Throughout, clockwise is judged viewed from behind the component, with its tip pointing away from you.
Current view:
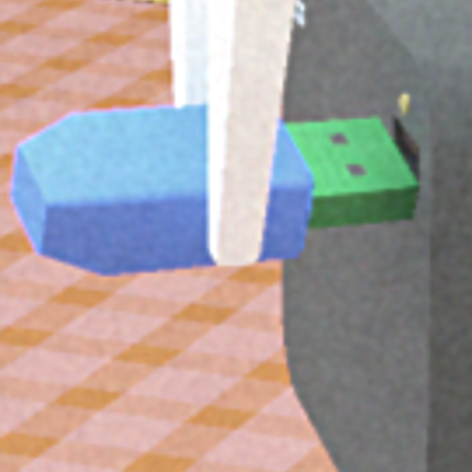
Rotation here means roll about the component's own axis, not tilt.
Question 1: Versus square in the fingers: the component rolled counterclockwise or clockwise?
clockwise
